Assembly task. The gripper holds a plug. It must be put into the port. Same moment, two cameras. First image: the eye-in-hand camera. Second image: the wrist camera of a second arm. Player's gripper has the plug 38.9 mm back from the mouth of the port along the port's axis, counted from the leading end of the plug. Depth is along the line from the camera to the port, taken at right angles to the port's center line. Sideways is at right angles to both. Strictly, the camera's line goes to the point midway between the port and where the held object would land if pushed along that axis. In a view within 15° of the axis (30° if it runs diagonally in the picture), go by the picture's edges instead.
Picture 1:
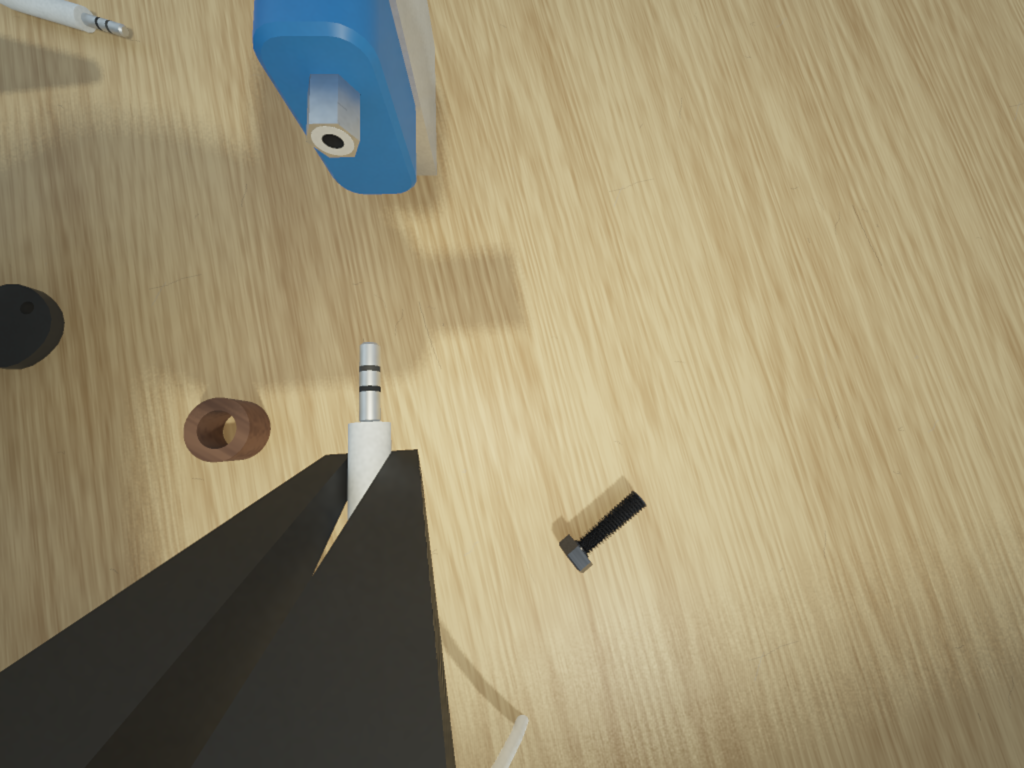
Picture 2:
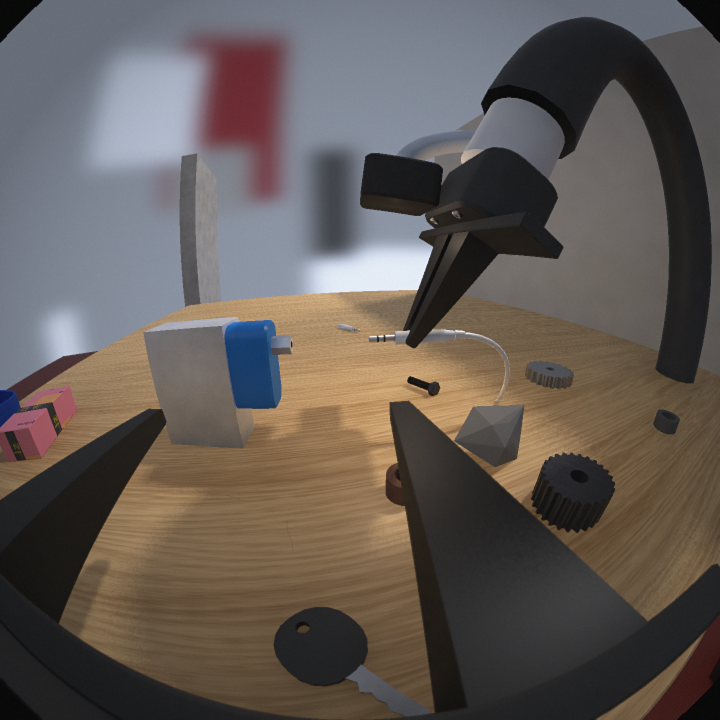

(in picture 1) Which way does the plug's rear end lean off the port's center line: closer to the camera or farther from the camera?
closer
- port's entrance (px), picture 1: x=333, y=141
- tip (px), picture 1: x=369, y=343
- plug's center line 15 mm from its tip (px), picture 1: x=369, y=429
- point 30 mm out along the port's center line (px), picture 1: x=329, y=295
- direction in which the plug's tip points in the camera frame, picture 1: [-0.06, -0.99, 0.16]
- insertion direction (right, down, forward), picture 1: [-0.04, -0.99, 0.13]
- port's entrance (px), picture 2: x=291, y=344
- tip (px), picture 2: x=368, y=339
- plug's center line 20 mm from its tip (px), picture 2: x=406, y=337
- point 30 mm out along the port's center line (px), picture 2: x=351, y=342
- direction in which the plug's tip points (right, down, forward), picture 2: [-1.00, 0.06, -0.04]
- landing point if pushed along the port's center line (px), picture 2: x=293, y=341
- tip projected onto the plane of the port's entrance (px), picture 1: x=371, y=142
